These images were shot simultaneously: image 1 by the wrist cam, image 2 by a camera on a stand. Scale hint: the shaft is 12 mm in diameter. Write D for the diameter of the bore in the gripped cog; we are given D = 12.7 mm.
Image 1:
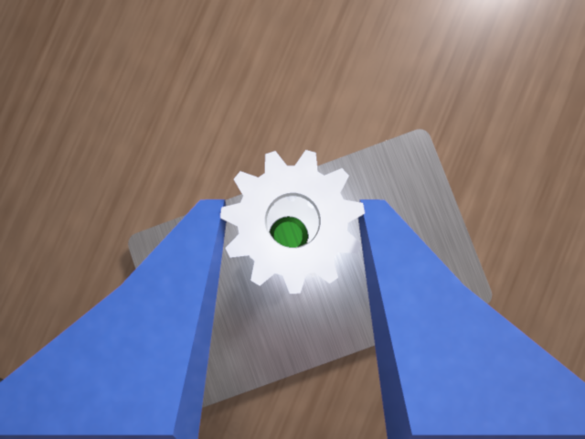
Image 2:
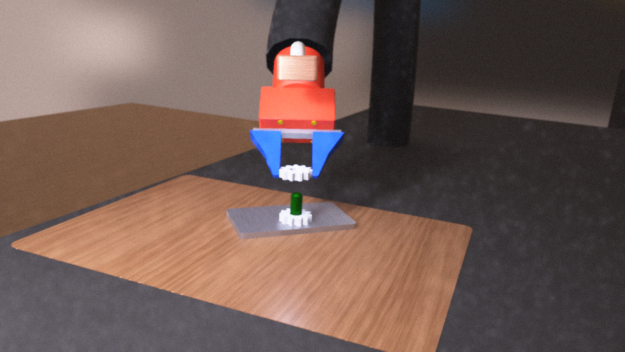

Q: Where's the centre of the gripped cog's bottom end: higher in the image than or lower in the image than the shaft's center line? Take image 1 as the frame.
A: Higher
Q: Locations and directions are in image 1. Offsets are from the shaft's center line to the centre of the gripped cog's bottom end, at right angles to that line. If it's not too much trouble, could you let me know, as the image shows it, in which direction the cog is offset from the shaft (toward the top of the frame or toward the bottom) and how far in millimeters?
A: Toward the top of the frame, 3.3 mm
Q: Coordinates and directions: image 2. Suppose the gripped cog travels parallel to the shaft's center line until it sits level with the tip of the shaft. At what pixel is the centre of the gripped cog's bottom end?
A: [294, 194]
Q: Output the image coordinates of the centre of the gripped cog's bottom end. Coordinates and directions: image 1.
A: [292, 221]
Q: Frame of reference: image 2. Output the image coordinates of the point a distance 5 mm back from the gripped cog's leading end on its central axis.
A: [295, 171]
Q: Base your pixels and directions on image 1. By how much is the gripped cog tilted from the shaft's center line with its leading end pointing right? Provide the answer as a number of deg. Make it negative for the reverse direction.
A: -2
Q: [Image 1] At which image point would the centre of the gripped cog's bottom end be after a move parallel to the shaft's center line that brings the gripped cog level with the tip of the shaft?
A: [294, 224]
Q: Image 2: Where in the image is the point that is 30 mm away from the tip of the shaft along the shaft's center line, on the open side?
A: [298, 164]
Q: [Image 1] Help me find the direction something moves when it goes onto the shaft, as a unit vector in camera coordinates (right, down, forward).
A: [0.03, 0.05, 1.00]
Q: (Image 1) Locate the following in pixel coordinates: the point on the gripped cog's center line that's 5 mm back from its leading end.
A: [292, 221]
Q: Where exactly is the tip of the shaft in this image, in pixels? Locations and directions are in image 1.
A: [288, 236]
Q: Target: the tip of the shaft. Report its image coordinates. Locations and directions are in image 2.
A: [296, 193]
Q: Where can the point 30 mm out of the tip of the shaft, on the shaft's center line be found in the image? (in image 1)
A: [281, 235]
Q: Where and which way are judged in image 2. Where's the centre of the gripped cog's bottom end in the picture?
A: [295, 176]
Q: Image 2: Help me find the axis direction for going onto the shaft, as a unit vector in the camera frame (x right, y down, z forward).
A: [-0.06, 0.96, 0.27]
